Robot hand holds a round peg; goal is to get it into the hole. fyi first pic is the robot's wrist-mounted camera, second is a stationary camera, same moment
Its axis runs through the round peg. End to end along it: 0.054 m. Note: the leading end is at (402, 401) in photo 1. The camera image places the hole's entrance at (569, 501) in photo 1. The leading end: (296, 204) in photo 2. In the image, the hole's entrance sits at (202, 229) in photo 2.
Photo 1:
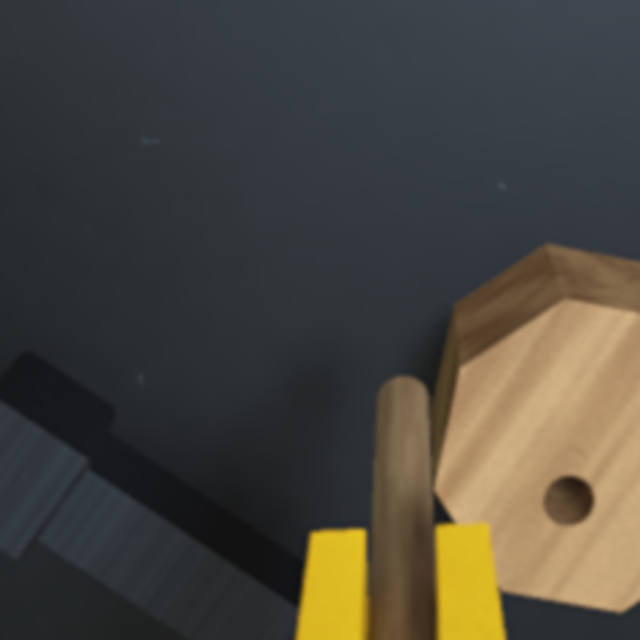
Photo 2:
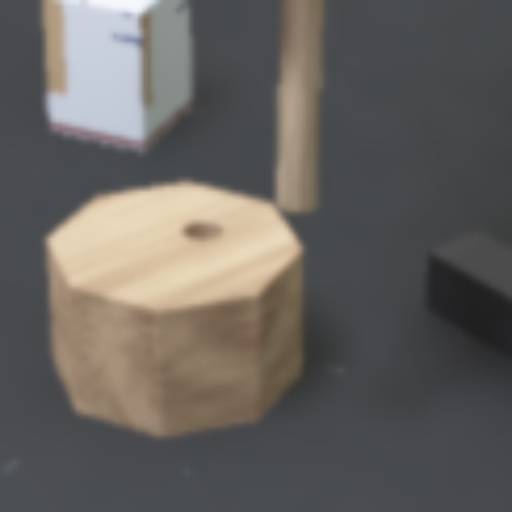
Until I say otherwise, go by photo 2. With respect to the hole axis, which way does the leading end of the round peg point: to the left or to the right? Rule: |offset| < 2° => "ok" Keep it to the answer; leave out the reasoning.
ok
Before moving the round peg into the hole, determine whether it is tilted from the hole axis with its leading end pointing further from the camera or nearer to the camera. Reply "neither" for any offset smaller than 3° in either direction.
nearer
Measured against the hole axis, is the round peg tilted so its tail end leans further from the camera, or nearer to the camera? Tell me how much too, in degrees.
further, 6°
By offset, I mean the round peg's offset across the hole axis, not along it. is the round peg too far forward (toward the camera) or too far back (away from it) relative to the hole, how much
too far forward, 30.7 mm
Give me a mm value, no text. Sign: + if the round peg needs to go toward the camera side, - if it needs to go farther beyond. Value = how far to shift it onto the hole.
-30.7
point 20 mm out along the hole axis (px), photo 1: (587, 576)
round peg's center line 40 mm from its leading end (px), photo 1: (402, 609)
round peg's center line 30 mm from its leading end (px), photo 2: (301, 38)
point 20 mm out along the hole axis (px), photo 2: (201, 134)
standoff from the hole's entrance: 22.1 mm
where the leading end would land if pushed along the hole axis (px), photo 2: (295, 314)
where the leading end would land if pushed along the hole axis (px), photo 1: (403, 337)
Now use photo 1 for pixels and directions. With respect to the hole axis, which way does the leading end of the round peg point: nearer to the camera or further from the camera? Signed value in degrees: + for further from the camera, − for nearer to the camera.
-6
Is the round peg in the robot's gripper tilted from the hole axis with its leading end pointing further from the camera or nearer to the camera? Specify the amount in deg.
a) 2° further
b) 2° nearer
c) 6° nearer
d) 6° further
c
